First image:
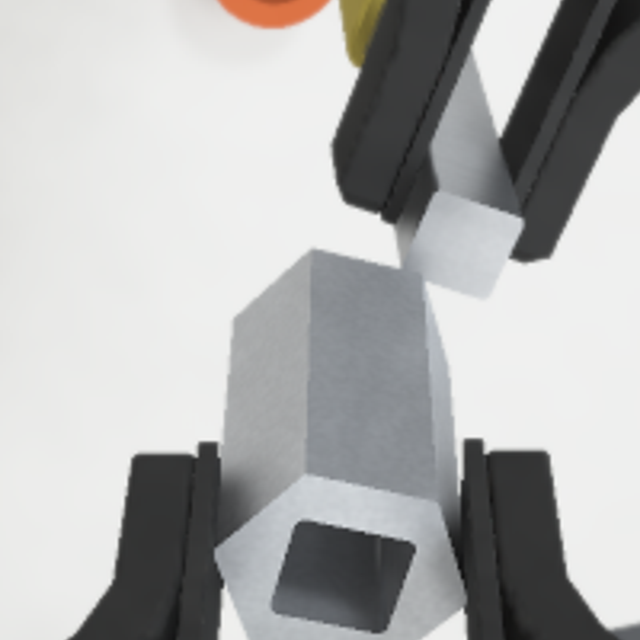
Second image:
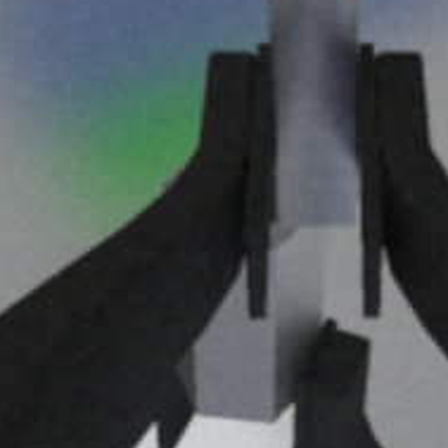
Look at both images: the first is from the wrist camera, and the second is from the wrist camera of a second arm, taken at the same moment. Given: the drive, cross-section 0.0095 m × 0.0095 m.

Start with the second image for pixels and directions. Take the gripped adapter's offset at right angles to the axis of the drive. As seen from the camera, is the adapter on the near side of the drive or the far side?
far
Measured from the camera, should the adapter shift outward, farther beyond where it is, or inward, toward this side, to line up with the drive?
Inward
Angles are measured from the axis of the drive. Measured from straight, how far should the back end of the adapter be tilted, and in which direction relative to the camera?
3°, toward the camera
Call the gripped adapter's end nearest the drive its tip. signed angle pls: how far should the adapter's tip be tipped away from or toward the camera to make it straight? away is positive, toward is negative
+3°
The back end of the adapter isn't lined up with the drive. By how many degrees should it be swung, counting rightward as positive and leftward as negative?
+2°
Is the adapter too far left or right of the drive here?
left
